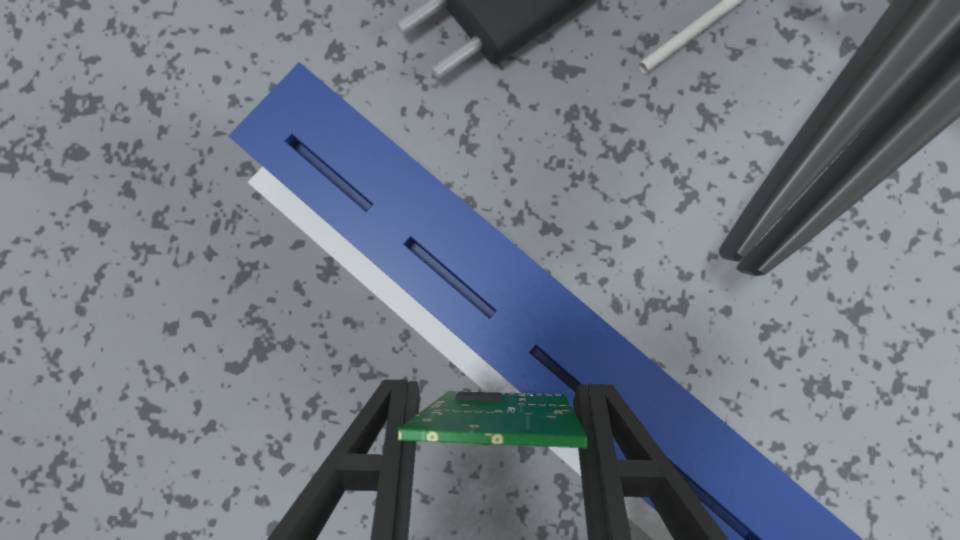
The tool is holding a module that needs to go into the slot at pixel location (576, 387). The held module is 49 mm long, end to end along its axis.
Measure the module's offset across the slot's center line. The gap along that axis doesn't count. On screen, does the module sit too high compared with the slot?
No
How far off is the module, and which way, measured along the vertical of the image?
1.8 mm toward the bottom
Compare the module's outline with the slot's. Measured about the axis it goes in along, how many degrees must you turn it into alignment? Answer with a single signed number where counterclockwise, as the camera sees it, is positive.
-40 degrees
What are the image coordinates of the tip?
[506, 396]
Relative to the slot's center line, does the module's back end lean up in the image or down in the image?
down
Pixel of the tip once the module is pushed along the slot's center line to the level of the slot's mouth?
[505, 395]
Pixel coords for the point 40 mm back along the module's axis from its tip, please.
[494, 427]
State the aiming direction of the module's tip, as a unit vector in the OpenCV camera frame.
[0.11, 0.09, 0.99]
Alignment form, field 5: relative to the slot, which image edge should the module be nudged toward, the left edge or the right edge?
Right edge
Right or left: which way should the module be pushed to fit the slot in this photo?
It should be pushed to the right.
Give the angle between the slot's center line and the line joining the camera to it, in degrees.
11°
